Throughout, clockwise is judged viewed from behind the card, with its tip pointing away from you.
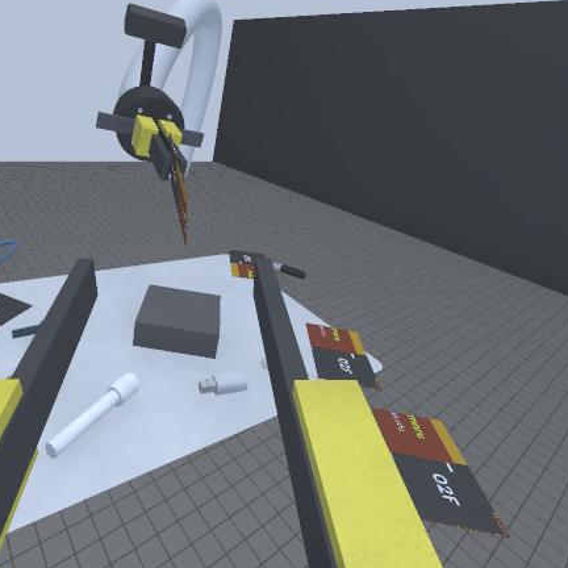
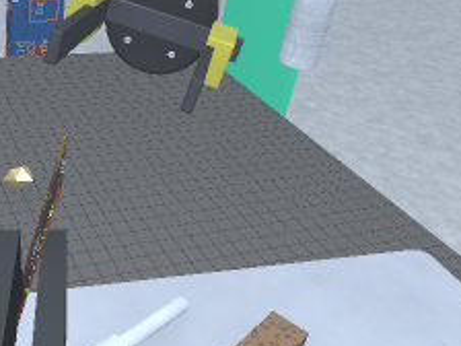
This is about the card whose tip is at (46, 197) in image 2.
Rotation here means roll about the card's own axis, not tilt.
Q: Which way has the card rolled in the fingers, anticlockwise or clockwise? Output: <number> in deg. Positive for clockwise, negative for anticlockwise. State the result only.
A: 18

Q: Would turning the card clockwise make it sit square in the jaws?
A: No

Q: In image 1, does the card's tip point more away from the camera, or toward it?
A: Toward
